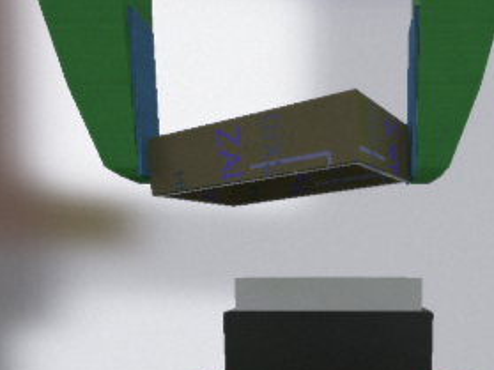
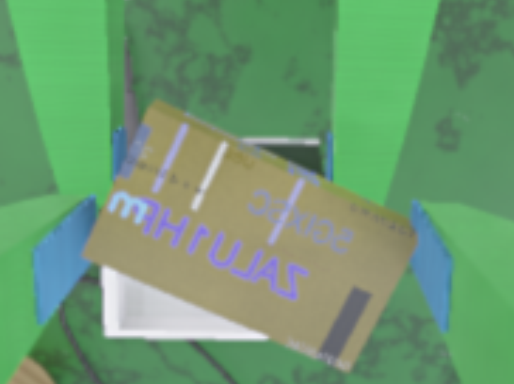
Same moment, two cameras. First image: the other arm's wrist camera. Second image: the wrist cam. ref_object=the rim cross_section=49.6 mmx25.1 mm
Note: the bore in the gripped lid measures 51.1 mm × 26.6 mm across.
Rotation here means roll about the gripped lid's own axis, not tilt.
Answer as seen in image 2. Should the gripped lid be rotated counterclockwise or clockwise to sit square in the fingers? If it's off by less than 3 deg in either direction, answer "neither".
counterclockwise

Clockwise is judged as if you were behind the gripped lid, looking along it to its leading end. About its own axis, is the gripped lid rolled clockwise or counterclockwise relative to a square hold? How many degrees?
25 deg clockwise

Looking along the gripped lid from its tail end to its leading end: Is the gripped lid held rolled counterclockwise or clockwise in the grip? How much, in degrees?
25 deg clockwise

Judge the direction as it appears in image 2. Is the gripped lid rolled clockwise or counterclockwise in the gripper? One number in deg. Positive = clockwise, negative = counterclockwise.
25
